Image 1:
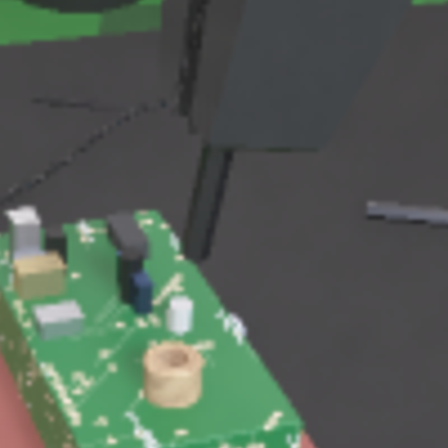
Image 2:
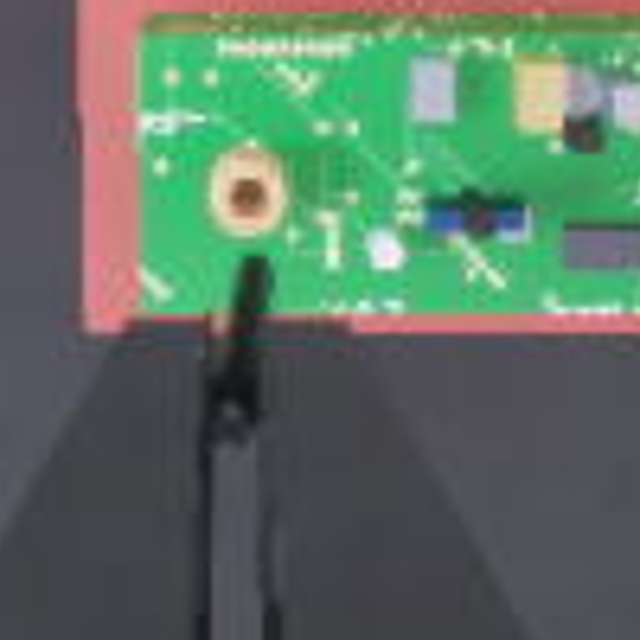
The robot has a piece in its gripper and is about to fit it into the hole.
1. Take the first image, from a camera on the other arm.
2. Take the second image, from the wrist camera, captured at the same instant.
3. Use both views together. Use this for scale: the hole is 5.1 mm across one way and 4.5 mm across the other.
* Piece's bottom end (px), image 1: (193, 256)
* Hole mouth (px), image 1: (173, 357)
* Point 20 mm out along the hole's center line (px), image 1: (180, 240)
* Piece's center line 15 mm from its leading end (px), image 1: (215, 164)
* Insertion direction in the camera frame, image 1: [0.02, 0.76, 0.65]
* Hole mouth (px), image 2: (248, 199)
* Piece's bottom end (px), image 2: (255, 269)
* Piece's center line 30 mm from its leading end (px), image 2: (232, 424)
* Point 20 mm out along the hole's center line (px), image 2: (250, 258)
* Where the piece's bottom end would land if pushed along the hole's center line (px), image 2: (254, 219)
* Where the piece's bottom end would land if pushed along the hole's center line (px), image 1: (187, 352)

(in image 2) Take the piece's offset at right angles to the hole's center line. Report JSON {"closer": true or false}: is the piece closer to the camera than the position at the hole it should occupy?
{"closer": false}

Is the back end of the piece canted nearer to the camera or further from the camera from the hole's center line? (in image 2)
Further

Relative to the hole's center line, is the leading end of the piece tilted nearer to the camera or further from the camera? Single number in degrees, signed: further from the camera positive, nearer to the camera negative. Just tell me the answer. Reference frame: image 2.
-6

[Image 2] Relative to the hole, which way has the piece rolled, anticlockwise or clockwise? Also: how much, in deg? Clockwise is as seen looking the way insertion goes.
Can't tell exactly from this view: probably between 7 deg clockwise and 32 deg anticlockwise. A closer look or another angle would help.

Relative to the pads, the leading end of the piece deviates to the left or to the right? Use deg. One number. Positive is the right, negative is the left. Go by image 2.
4

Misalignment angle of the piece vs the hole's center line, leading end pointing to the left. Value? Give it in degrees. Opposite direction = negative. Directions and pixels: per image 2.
-5
